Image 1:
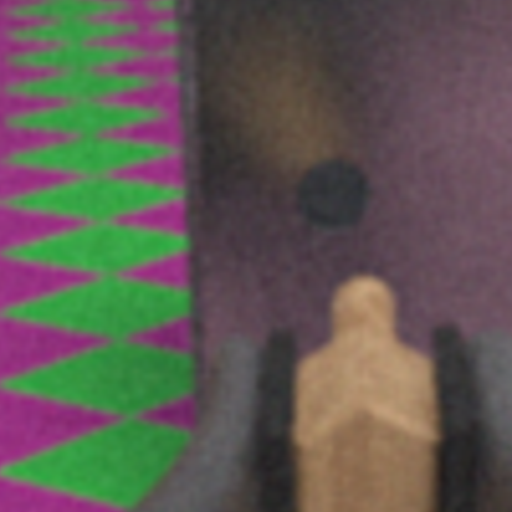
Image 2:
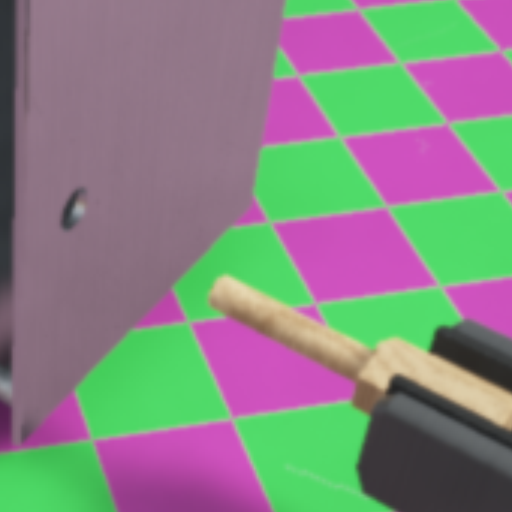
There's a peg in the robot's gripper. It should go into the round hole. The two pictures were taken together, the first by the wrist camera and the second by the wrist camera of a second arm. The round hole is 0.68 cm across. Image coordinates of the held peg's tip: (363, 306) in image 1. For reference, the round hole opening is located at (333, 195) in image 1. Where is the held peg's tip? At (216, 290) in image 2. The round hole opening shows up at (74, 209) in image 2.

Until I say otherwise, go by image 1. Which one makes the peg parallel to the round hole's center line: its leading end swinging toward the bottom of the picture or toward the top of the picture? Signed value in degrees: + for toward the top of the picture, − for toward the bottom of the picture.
0
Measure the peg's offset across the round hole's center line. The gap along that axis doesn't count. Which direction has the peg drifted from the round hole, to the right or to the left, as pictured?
It has drifted to the right.
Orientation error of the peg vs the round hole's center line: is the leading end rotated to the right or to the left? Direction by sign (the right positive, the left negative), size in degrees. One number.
5
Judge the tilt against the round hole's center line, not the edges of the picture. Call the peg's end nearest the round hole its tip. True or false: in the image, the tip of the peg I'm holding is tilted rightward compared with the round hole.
True
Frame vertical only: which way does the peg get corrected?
Toward the top
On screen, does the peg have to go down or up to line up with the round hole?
Up
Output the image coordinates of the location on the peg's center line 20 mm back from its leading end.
(365, 380)
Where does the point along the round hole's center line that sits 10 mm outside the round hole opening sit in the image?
(342, 222)
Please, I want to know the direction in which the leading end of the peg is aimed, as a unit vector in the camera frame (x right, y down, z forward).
[0.03, -0.27, 0.96]
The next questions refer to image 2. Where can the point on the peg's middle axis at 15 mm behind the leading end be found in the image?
(312, 340)
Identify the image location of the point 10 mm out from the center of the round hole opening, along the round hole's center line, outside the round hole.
(133, 235)
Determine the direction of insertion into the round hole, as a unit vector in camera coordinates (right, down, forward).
[-0.79, -0.41, 0.45]
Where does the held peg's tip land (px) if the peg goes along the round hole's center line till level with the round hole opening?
(75, 227)
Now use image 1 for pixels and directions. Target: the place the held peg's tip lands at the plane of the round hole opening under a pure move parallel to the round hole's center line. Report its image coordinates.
(341, 235)
